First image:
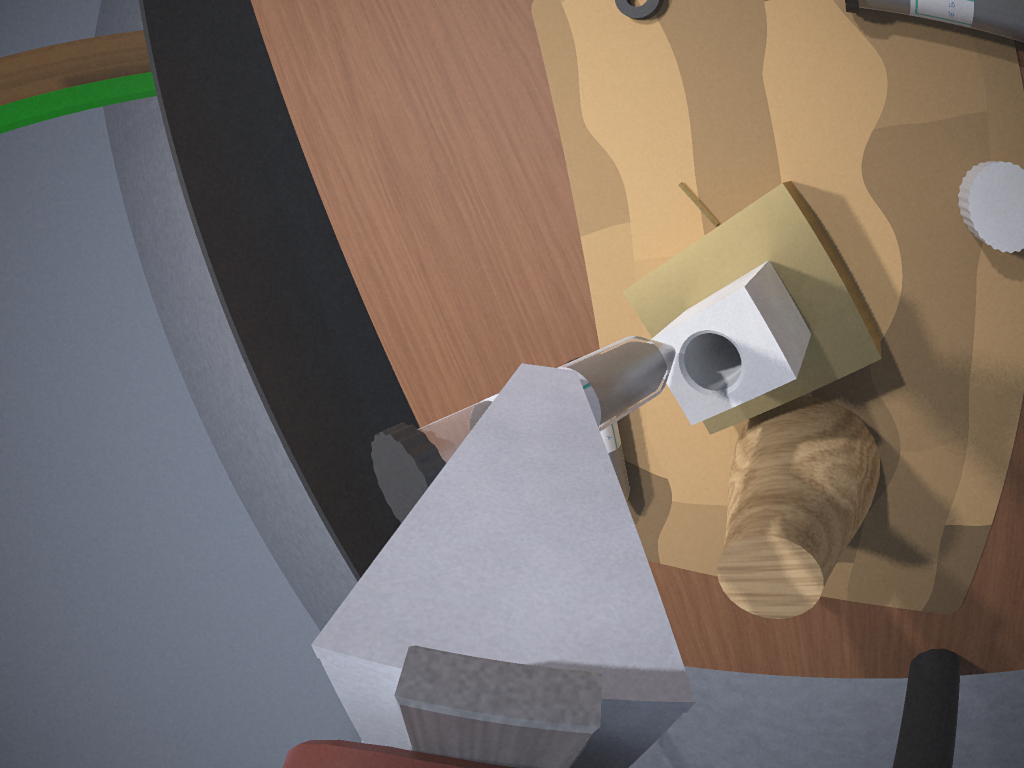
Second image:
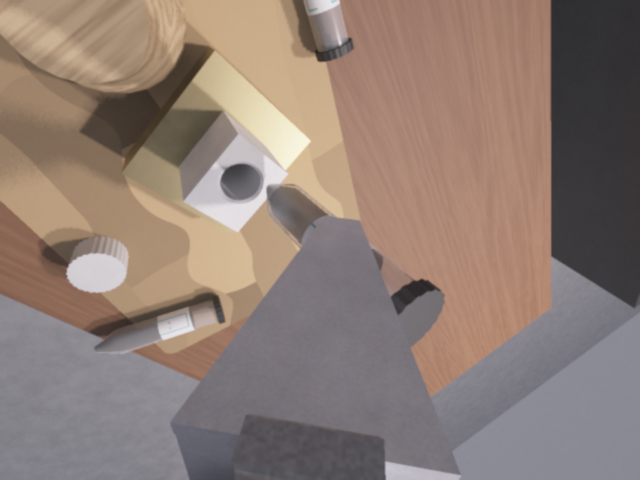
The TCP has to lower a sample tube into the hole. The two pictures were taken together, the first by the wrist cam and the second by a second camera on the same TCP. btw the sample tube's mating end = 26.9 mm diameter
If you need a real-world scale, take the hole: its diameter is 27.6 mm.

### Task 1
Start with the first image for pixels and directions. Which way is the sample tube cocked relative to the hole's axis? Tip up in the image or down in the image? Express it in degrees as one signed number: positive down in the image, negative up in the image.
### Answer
1
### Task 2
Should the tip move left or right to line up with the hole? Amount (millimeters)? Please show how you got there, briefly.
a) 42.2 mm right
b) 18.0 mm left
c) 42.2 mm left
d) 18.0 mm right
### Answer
Tip at (669, 351), hole at (711, 364)
Gap along the axis ≈ 8.0 mm
Pushed straight in, it lands at (675, 346)
Its miss has a component of 38.6 px left
Scale that way ≈ 2.14 px/mm
Offset = 38.6 / 2.14 = 18.0 mm
Final answer: d
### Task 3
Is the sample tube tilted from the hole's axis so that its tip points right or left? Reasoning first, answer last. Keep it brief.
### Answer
Tip at (669, 351)
50 mm back along its center line: (600, 388)
If it were straight, that would be at (619, 398)
The difference has a component of 21.4 px left
At about 2.54 px/mm, that's 21.4 / 2.54 = 8.4 mm
Its rear end leans asin(8.4 / 50) = 10° that way, so its tip points right
Final answer: right
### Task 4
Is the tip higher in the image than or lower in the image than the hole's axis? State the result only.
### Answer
higher
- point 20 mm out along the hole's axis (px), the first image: (697, 381)
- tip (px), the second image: (270, 188)
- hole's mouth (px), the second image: (241, 183)
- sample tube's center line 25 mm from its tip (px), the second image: (287, 203)
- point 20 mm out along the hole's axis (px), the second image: (247, 196)
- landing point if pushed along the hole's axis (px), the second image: (267, 183)
